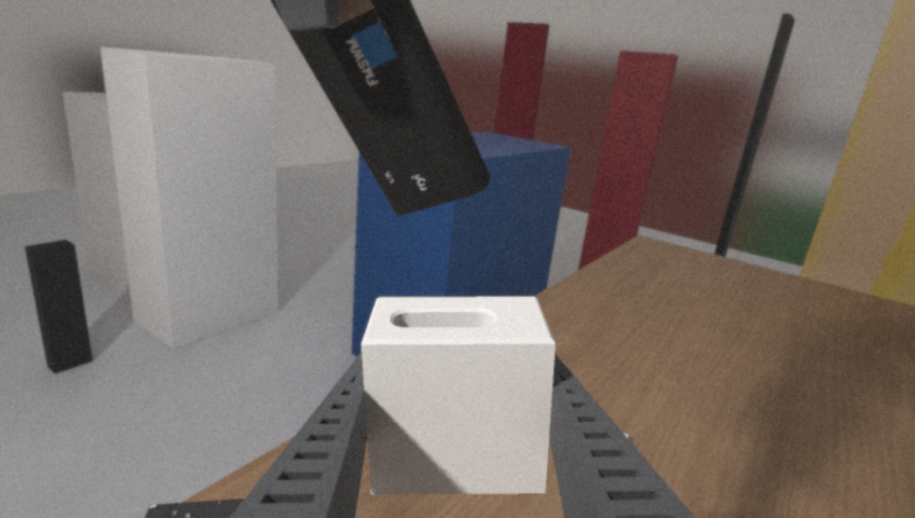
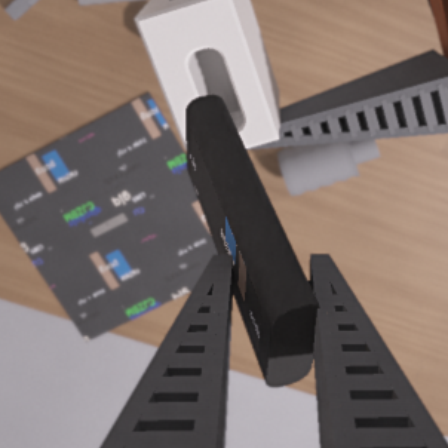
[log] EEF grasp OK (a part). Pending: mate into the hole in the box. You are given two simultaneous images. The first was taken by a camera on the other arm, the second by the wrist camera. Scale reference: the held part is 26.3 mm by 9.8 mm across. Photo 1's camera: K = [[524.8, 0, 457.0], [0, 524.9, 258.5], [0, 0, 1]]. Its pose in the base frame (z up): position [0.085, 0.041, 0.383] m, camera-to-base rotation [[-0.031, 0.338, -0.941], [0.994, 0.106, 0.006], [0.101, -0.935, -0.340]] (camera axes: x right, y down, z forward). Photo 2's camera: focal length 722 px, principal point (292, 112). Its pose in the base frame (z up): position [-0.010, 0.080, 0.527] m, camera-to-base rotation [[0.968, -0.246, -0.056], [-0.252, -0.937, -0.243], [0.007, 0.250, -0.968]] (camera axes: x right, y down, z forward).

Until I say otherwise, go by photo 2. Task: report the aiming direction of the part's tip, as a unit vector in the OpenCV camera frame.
[-0.35, -0.62, 0.71]

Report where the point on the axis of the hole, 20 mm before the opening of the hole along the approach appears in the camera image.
(209, 116)

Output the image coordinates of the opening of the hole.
(215, 92)

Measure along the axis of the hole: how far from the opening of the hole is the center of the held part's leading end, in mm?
33 mm

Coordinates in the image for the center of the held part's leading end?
(204, 135)

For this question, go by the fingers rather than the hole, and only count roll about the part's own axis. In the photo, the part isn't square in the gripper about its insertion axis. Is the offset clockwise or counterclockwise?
Clockwise

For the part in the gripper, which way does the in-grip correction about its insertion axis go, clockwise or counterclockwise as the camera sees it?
counterclockwise

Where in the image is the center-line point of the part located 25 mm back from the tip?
(234, 206)

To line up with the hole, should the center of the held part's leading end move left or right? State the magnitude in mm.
0 mm

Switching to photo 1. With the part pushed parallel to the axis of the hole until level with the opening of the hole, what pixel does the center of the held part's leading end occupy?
(442, 317)

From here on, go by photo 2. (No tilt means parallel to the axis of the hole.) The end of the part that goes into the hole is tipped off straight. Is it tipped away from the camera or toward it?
toward

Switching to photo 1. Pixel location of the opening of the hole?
(443, 317)

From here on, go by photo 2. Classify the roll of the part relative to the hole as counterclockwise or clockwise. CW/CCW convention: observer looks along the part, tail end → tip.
Clockwise

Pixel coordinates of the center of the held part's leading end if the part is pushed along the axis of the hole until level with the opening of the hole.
(216, 93)

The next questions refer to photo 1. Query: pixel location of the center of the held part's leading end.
(441, 195)

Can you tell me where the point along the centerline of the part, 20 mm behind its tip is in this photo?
(404, 123)
